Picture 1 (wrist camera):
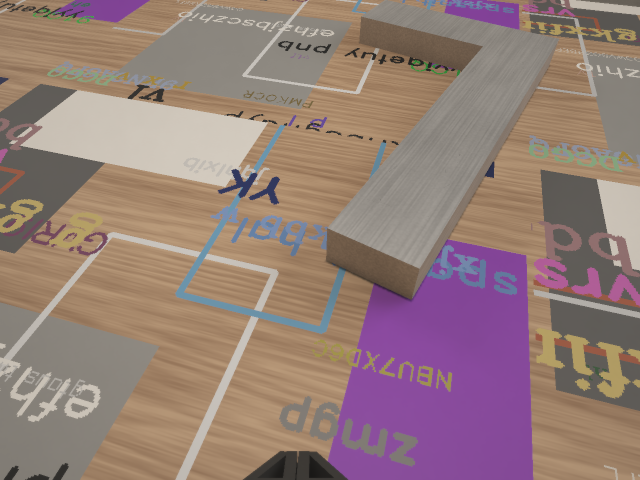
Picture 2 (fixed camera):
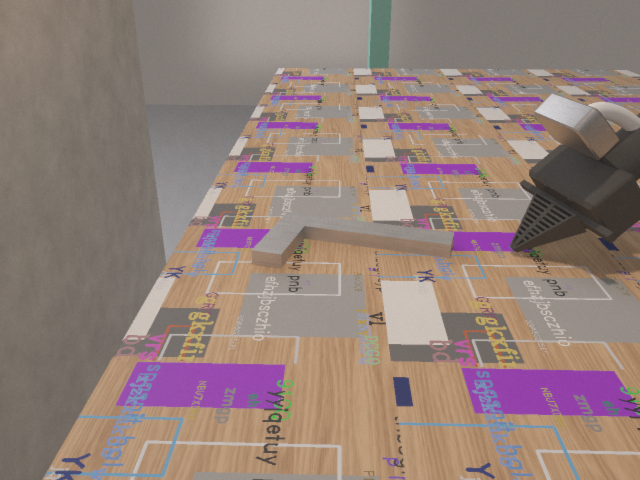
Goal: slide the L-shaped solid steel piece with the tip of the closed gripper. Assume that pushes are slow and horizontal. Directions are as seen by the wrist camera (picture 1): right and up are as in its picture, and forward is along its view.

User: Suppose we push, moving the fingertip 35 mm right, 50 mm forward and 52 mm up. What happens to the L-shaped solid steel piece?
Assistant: It slides along with almost no turn.
